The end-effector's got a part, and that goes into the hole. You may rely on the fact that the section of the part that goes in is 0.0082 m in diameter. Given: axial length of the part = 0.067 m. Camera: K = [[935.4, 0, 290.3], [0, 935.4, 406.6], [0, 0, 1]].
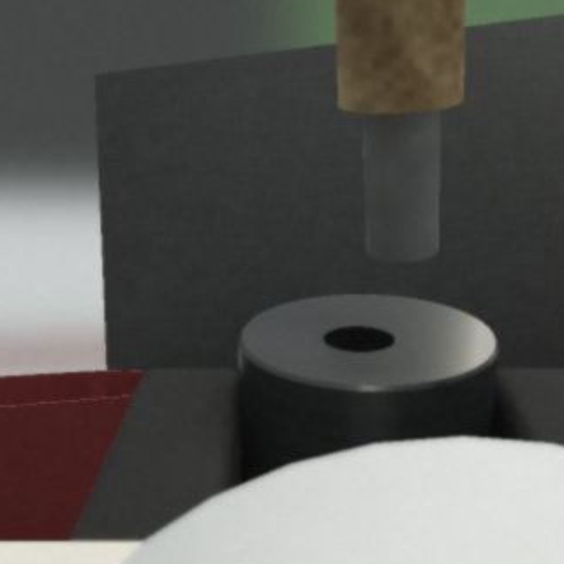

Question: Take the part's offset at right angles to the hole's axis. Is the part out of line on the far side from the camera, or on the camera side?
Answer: On the camera side, 1.5 mm.
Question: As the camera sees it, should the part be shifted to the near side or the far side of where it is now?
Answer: the far side
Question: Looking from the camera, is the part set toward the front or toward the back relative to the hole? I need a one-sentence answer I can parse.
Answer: It is set toward the front.
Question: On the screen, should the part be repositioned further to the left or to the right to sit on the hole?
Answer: It should be repositioned further to the left.
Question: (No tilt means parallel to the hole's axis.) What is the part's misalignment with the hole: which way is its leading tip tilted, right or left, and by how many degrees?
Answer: Right, 4 degrees
